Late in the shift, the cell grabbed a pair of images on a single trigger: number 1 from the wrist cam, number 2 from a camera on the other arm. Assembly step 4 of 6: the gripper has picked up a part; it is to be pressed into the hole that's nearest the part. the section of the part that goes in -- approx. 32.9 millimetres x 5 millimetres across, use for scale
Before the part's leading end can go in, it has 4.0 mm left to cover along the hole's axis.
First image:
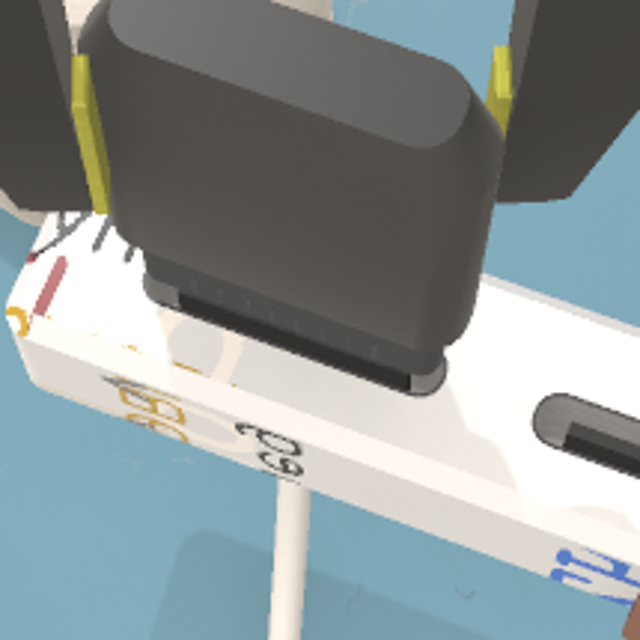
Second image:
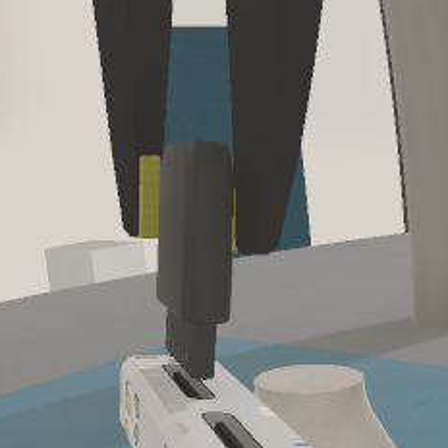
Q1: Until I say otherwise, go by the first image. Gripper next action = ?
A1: It's lined up and straight, so slide it straight in.
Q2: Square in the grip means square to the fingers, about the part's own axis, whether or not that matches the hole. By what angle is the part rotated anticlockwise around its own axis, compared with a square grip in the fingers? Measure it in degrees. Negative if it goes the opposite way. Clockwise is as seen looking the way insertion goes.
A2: -23
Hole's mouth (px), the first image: [293, 324]
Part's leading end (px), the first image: [293, 308]
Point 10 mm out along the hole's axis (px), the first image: [291, 281]
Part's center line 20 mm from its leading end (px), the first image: [291, 214]
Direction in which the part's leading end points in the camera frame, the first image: [0.01, 0.25, 0.97]
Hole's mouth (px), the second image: [186, 380]
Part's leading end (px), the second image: [187, 362]
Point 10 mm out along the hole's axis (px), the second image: [188, 334]
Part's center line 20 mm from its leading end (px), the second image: [191, 269]
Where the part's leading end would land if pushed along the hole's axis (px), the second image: [186, 380]
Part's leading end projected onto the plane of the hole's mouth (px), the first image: [294, 324]
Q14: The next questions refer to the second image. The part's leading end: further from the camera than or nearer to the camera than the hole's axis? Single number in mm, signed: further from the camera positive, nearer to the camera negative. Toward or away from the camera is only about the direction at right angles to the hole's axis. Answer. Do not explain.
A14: 0
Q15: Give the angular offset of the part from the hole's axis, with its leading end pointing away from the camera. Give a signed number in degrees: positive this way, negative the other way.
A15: 1
